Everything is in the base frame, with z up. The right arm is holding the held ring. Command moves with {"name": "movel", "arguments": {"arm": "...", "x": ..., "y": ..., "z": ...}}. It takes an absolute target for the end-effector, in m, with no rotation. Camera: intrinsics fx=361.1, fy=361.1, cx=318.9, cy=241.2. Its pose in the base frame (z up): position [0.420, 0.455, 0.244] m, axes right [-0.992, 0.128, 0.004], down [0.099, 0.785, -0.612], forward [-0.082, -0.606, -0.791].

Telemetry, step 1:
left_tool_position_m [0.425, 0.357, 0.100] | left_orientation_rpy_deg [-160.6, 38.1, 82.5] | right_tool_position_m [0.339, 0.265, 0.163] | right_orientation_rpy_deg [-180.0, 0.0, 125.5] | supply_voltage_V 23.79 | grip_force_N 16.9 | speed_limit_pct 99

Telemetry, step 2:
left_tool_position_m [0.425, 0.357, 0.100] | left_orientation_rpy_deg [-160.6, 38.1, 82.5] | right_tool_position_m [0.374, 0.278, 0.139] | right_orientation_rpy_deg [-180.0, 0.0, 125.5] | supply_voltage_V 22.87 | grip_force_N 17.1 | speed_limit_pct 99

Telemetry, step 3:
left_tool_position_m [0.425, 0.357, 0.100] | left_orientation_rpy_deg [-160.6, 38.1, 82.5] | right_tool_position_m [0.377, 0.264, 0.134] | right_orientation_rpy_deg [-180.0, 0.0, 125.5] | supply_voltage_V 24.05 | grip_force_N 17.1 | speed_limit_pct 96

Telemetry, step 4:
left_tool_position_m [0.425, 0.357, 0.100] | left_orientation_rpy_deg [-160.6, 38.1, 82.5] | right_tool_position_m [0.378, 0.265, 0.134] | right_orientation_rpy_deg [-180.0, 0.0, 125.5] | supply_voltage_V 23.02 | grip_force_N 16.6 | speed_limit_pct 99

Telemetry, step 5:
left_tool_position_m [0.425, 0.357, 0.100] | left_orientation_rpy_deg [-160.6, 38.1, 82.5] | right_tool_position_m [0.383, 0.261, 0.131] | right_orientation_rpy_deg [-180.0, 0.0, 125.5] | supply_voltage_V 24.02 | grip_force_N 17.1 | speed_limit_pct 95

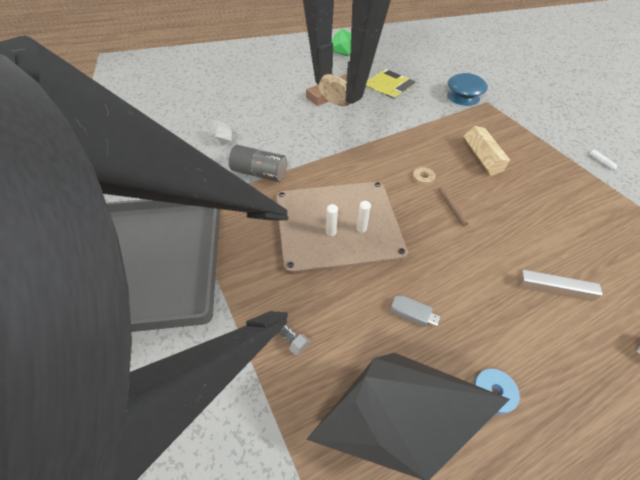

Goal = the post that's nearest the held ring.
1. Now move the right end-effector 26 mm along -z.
{"name": "movel", "arguments": {"arm": "right", "x": 0.383, "y": 0.261, "z": 0.105}}
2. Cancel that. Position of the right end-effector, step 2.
[0.374, 0.278, 0.139]
